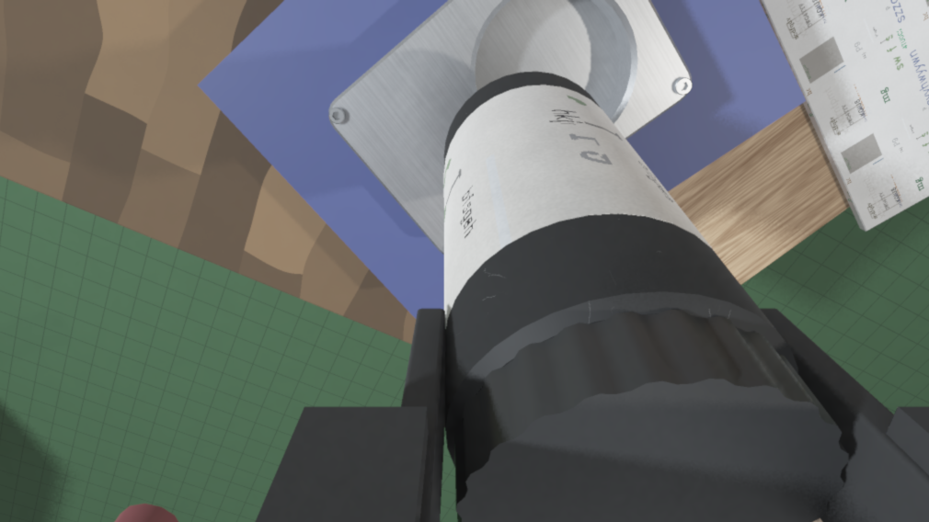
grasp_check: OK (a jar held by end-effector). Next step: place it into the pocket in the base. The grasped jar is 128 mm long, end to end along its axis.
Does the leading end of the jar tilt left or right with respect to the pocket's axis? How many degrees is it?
Left, 2°
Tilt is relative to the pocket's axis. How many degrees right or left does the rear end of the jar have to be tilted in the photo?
2° left.
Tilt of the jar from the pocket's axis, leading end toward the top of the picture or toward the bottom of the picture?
Up
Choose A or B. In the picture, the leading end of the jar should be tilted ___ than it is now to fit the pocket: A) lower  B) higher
A
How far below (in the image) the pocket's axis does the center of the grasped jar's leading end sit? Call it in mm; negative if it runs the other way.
+23.3
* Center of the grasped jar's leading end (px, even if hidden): [525, 154]
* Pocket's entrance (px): [553, 72]
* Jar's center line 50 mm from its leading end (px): [550, 228]
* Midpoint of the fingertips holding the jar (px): [591, 350]
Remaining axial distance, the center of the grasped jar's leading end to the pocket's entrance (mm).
Unclear from nearly end-on: about 41 to 65 mm. A side view would settle it.
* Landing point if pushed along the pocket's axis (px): [514, 130]
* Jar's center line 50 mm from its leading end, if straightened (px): [546, 197]
